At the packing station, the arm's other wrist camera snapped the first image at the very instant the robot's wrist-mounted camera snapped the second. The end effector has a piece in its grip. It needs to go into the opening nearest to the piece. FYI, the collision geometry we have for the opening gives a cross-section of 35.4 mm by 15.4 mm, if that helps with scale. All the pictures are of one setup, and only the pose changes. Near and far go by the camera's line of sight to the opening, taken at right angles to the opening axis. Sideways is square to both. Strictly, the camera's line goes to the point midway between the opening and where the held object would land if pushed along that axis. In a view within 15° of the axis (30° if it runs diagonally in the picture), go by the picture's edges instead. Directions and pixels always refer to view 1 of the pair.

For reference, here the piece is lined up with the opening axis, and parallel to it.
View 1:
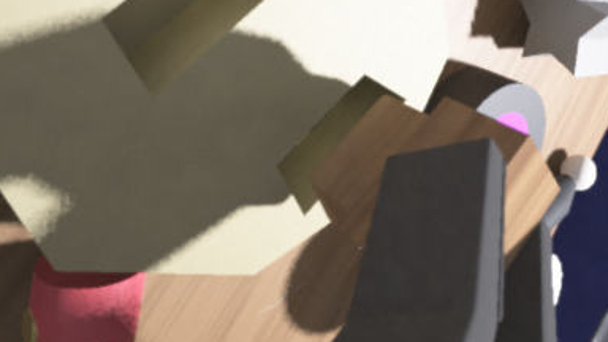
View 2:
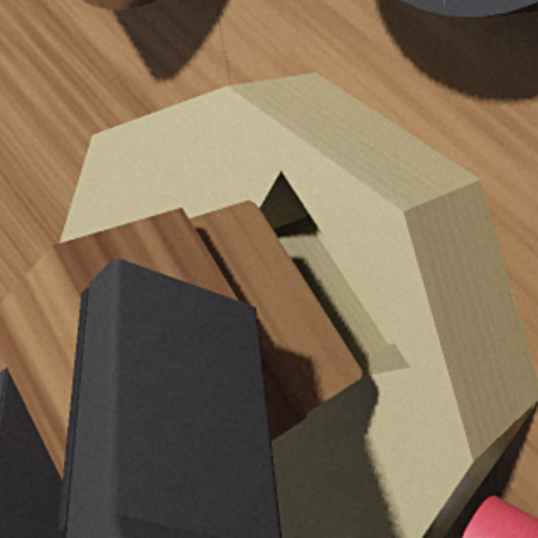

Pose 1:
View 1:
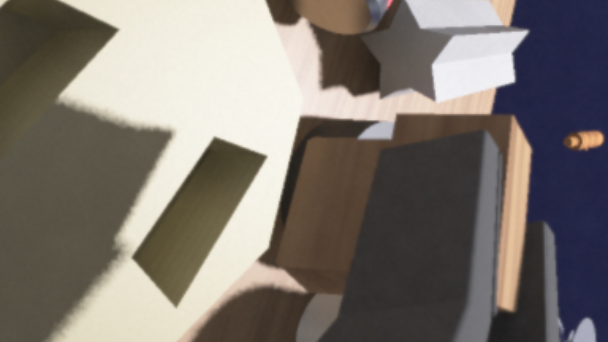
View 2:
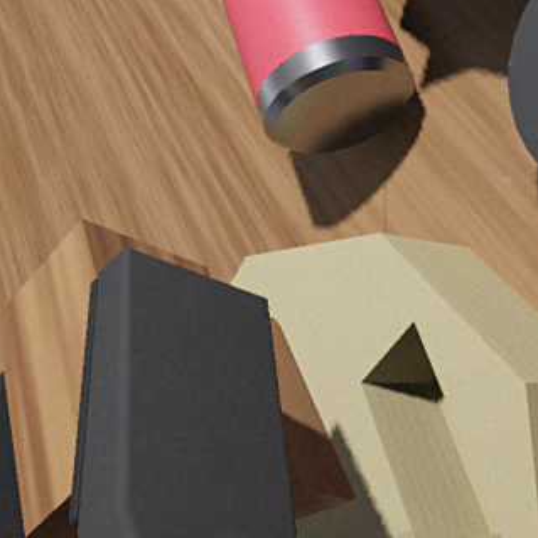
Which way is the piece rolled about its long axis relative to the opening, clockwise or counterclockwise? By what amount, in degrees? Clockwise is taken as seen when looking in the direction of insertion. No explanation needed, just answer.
counterclockwise, 13°
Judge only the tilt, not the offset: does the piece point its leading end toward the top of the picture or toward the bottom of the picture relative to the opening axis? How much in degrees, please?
down, 5°
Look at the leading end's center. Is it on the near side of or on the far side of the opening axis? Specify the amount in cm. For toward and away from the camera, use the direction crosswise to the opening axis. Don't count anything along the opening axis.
far side, 0.06 cm
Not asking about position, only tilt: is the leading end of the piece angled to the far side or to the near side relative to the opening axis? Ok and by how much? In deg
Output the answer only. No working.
near side, 11°
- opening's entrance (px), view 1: (202, 209)
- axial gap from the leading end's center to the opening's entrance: 2.67 cm
